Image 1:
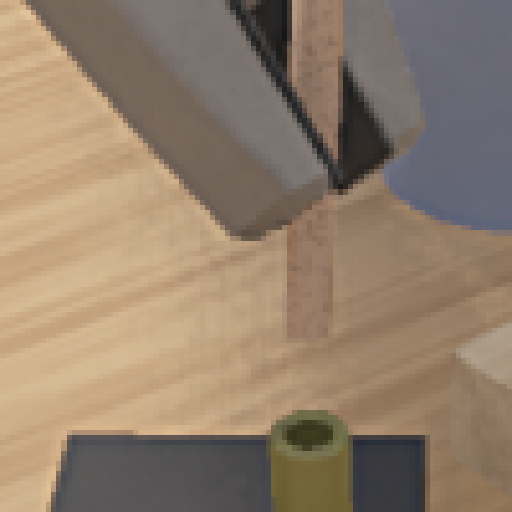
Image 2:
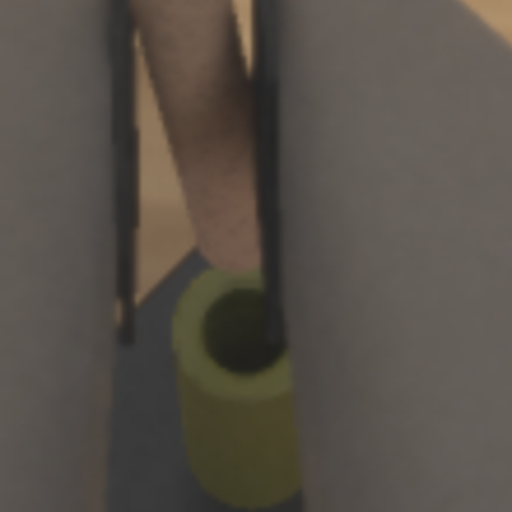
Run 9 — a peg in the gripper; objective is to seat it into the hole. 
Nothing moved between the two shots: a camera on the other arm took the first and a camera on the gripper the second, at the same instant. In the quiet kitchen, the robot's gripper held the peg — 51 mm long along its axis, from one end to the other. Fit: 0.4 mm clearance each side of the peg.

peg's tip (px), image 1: [307, 329]
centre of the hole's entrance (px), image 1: [309, 431]
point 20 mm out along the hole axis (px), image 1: [302, 306]
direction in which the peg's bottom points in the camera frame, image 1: [-0.01, 0.77, 0.64]
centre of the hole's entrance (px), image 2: [245, 328]
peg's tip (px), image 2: [238, 230]
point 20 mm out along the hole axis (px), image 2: [239, 221]
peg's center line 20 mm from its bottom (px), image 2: [206, 102]
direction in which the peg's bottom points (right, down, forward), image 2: [0.12, 0.56, 0.82]
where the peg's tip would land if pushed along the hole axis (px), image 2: [243, 319]
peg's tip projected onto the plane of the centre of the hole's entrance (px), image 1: [312, 433]
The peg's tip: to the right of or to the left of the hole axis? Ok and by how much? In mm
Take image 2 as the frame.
0.1 mm left
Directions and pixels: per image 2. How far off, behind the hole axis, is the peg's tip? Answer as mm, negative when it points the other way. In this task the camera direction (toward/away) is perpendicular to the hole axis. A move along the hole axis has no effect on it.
0.6
